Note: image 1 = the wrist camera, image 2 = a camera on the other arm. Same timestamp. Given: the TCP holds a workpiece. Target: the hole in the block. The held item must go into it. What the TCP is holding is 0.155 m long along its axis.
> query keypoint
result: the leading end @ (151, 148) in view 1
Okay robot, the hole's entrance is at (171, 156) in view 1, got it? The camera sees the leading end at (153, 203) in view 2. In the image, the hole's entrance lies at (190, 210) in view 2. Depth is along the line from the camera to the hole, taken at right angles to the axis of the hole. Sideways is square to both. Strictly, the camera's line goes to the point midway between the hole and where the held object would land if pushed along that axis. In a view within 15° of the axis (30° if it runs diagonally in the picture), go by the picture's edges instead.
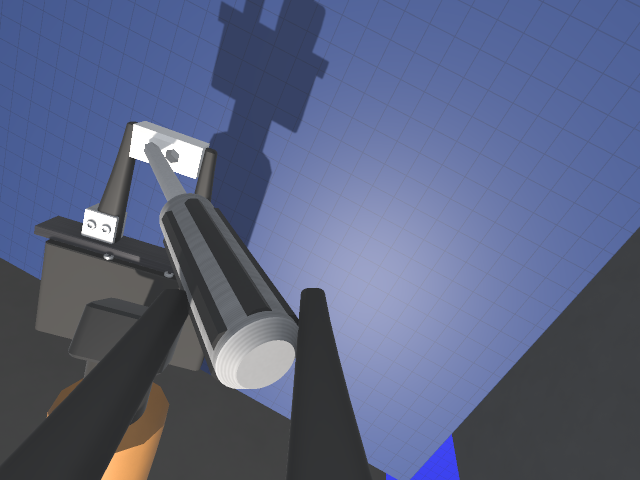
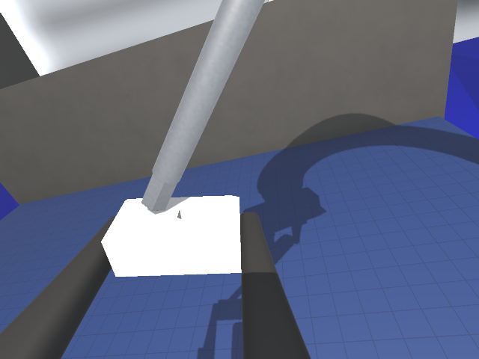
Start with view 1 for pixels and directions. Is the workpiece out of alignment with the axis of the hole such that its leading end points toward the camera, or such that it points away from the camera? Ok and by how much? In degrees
Away, 25 degrees
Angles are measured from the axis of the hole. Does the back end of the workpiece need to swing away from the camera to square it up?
Yes
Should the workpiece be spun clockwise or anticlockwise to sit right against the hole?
clockwise
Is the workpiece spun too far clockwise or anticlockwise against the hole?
anticlockwise
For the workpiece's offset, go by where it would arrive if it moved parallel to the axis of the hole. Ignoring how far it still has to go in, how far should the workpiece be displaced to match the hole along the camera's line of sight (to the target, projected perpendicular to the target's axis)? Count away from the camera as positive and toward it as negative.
-6.4 mm
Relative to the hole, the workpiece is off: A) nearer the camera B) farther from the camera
B
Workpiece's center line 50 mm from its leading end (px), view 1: (168, 181)
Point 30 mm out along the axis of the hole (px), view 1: (147, 170)
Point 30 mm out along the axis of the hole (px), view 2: (172, 102)
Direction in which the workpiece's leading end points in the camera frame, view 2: [-0.46, 0.79, 0.40]
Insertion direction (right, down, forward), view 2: [0.03, 0.85, 0.53]
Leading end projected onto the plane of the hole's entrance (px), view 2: (155, 209)
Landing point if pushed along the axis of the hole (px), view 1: (152, 148)
